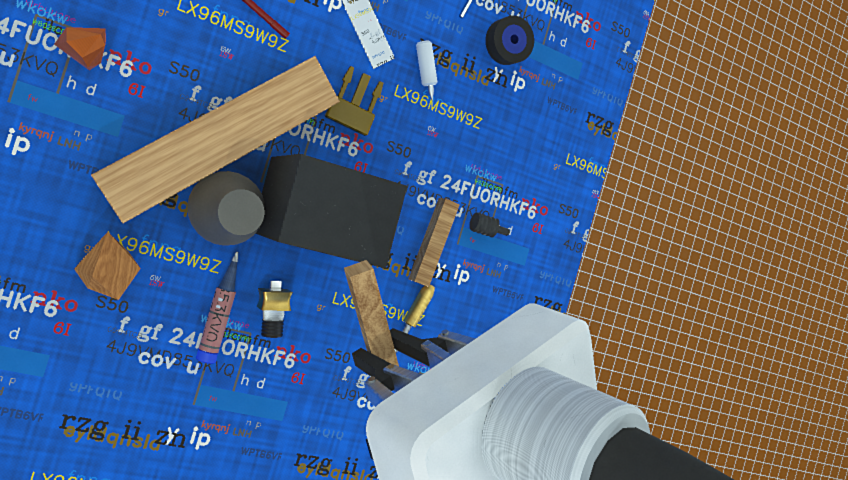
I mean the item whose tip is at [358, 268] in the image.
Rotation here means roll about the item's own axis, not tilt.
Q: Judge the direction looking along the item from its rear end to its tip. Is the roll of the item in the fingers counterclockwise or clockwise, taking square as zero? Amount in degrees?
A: Counterclockwise, 20 degrees

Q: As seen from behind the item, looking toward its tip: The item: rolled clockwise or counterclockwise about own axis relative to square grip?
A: Counterclockwise

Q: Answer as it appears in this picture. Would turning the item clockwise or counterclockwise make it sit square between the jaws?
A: Counterclockwise

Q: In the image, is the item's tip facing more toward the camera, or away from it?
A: Toward

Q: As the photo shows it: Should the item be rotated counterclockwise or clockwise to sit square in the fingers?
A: Counterclockwise
